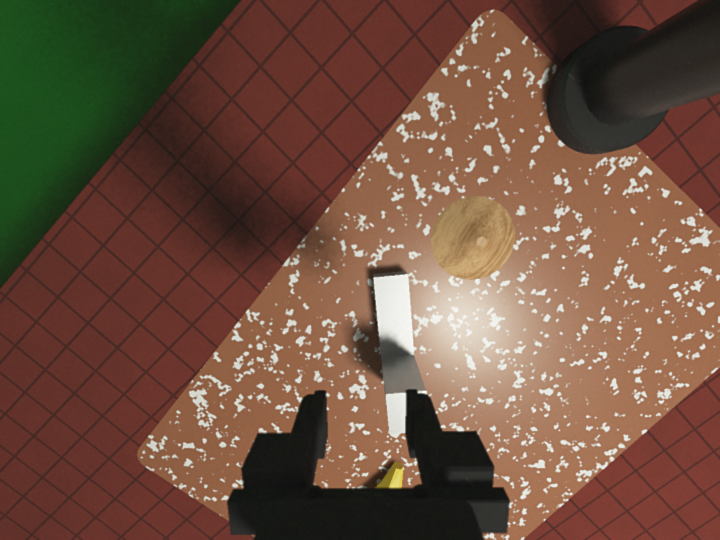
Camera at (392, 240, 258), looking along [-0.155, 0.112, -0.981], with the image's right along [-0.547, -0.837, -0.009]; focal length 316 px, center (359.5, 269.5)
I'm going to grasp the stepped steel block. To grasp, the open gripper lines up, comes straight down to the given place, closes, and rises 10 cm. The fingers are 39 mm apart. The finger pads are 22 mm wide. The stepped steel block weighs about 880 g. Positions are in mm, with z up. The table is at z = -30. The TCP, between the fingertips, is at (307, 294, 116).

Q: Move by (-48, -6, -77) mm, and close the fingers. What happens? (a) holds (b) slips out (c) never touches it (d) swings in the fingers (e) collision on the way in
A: a

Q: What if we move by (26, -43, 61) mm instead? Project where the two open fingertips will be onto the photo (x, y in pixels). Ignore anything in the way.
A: (378, 406) and (515, 404)

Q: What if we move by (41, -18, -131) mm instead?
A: (335, 273) and (379, 273)

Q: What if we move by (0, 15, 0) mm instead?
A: (303, 426) and (380, 425)

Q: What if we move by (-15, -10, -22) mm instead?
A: (360, 399) and (428, 399)

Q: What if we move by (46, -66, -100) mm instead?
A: (378, 243) and (429, 242)

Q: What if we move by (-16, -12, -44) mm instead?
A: (364, 379) and (424, 378)

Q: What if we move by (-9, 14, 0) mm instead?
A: (315, 439) and (392, 438)

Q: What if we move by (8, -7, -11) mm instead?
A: (331, 382) and (405, 381)
